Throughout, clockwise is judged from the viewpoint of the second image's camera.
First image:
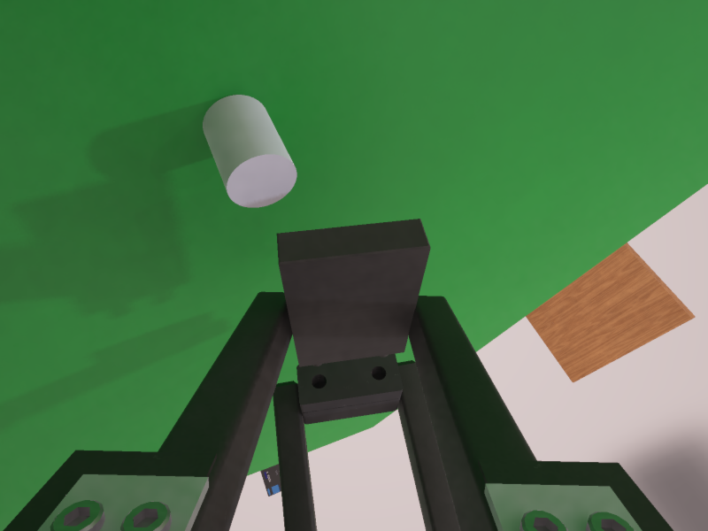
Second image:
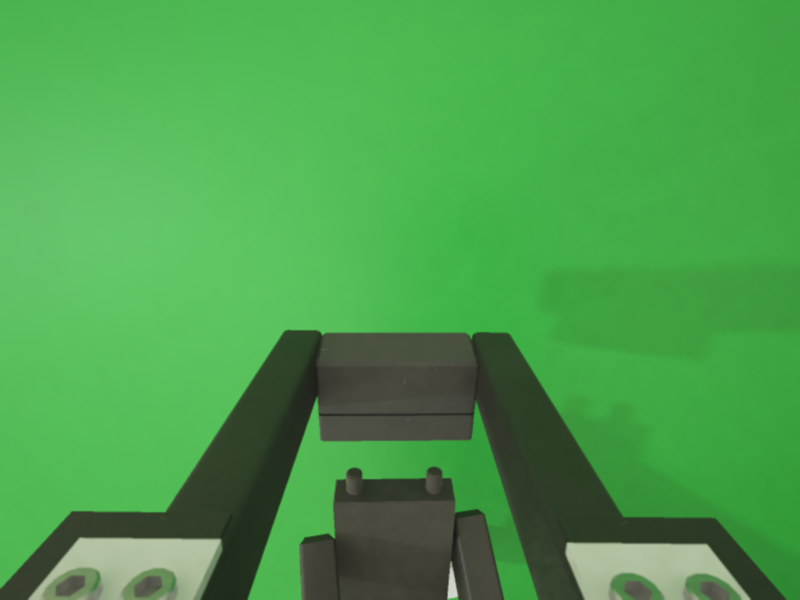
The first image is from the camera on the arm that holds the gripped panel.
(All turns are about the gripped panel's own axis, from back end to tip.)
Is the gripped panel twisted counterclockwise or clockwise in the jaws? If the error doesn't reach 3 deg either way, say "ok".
Clockwise
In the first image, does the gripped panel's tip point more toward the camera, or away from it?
Away
